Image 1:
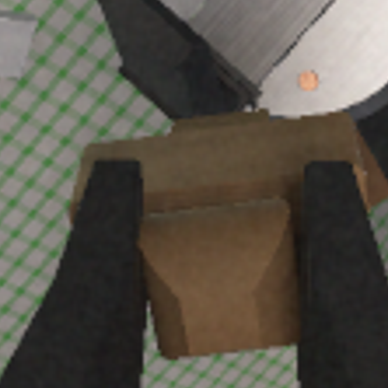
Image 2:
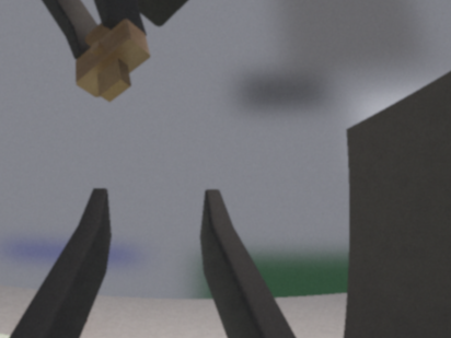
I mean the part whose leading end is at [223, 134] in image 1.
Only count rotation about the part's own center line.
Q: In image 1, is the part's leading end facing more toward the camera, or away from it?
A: away
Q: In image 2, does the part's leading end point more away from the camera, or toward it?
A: toward
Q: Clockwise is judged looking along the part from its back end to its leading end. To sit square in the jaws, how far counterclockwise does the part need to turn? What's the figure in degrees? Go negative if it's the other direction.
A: -9
